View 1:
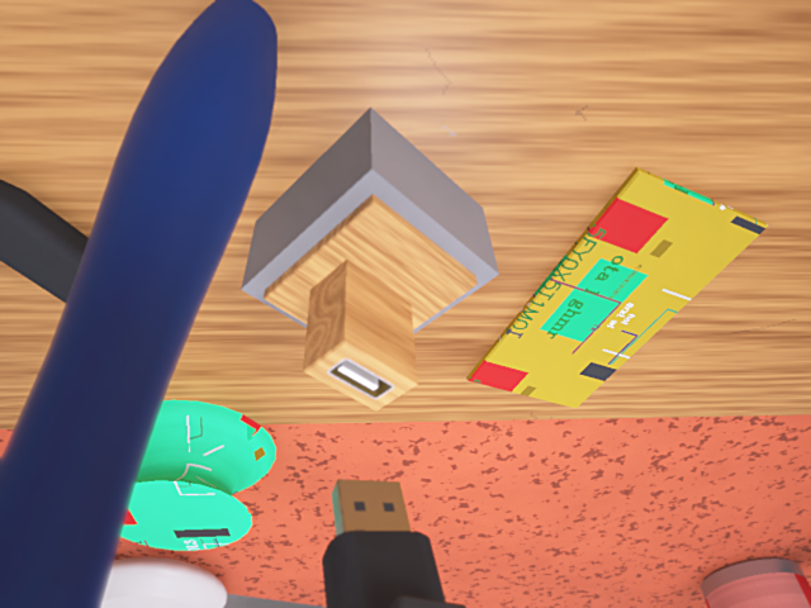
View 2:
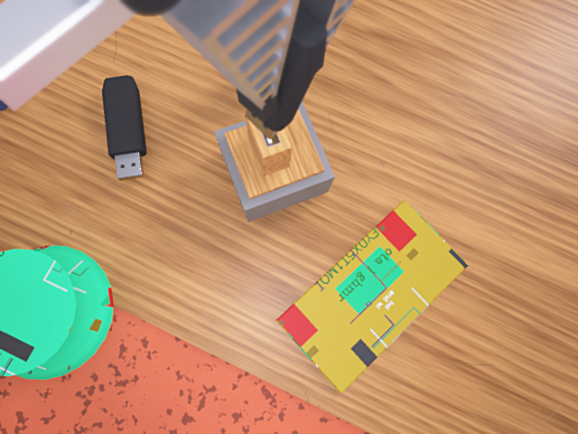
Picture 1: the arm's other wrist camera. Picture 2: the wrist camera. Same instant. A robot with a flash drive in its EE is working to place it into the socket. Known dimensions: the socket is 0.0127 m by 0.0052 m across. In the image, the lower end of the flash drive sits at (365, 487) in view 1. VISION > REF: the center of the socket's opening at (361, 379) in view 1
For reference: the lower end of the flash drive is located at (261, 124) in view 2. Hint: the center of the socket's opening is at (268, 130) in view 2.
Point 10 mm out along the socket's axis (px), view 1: (361, 421)
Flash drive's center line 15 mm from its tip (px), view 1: (379, 564)
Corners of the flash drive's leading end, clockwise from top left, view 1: (337, 477), (400, 480), (392, 495), (330, 493)
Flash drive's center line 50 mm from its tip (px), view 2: (294, 28)
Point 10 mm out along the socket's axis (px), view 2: (268, 119)
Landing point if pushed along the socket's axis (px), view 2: (262, 145)
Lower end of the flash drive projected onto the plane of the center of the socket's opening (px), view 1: (365, 399)

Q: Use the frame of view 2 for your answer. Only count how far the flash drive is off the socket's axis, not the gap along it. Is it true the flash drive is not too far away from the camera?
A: Yes

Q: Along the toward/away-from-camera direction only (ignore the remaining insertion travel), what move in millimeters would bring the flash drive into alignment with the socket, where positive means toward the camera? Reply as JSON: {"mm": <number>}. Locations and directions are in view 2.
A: {"mm": -6.2}

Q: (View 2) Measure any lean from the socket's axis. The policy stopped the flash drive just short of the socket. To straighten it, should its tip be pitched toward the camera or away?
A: Its tip should be pitched away from the camera.

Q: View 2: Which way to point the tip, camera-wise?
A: Away from the camera.

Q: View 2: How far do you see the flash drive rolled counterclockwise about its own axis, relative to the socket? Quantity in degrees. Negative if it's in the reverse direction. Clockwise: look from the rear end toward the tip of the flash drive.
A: 25.5

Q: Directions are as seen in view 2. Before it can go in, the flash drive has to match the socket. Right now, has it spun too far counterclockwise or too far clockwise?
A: counterclockwise

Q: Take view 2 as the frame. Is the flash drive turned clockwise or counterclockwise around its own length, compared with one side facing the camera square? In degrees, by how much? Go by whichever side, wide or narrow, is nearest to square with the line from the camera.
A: Clockwise, 26.5 deg

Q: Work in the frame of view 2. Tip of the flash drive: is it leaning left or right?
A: Left.

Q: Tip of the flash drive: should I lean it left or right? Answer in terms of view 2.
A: Right.

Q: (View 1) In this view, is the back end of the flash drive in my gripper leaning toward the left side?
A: No

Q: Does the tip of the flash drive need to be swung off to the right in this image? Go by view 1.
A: Yes.

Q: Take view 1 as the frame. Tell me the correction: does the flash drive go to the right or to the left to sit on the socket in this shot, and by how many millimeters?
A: To the left, 0.8 millimeters

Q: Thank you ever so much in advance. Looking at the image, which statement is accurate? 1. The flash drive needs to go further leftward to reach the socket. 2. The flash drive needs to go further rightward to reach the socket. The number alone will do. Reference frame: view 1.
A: 1

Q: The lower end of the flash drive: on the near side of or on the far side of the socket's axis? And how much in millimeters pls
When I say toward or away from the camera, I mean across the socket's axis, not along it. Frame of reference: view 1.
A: Far side, 6.6 mm
